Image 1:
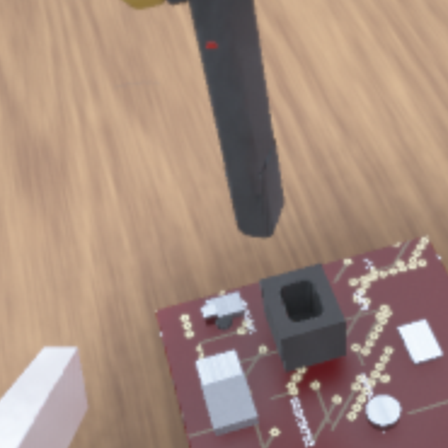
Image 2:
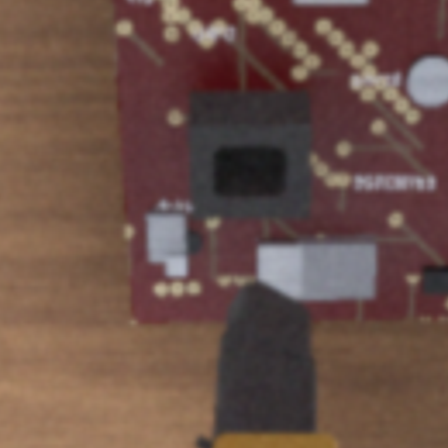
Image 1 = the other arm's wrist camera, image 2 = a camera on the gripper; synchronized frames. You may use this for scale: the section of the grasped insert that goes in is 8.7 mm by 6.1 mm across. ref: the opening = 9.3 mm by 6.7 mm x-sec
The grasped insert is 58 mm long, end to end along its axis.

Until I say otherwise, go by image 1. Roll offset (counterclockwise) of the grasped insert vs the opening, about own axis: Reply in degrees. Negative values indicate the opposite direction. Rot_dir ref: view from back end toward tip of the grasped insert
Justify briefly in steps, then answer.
Across its tip, its midline runs from (247, 219) to (277, 223)
Matched to the opening, that would run from (247, 225) to (277, 217)
So it's rolled about 31° clockwise
=> -31
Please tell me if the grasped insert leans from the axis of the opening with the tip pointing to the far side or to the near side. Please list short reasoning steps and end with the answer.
Tip at (262, 221)
30 mm back along its center line: (229, 40)
If it were straight, that would be at (235, 44)
The difference has a component of 4.1 px to the far side
At about 4.75 px/mm, that's 4.1 / 4.75 = 0.9 mm
Its back end leans asin(0.9 / 30) = 2° that way, so its tip points to the near side
=> Near side
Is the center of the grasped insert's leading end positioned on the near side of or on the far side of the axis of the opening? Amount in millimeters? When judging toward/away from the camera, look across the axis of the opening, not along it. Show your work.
Image 1: tip at (262, 221), opening at (301, 299)
Image 2: tip at (269, 307), opening at (250, 173)
Let g be the gap along the axis, d the offset away from image 1's camera, and s the offset to the right in image 1
s ≈ -4.9 mm
In image 1 it looks 12.8 mm out along the axis: 0.64 g + 0.77 d + 0.02 s = 12.8
In image 2 it looks 1.8 mm across the axis (right is positive): -0.98 d + 0.2 s = 1.8
Solving: g = 23.6 mm, d = -2.8 mm
=> 2.8 mm to the near side
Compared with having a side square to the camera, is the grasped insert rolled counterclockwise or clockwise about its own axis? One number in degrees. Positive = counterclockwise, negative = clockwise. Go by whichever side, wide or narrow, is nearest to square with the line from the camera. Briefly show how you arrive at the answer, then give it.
Across its tip, its midline runs from (247, 219) to (277, 223)
Square to the camera, that would run from (246, 224) to (277, 218)
So it's rolled about 23° clockwise
=> -23
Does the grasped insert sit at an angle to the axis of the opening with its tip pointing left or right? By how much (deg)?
1° right
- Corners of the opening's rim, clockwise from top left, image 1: (277, 286), (310, 277), (325, 313), (291, 323)
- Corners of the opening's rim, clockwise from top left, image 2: (212, 148), (288, 147), (288, 197), (213, 198)
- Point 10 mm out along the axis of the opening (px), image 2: (251, 209)
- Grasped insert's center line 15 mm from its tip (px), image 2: (267, 380)
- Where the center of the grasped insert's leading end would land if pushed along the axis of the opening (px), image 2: (265, 212)
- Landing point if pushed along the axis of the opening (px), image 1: (276, 314)
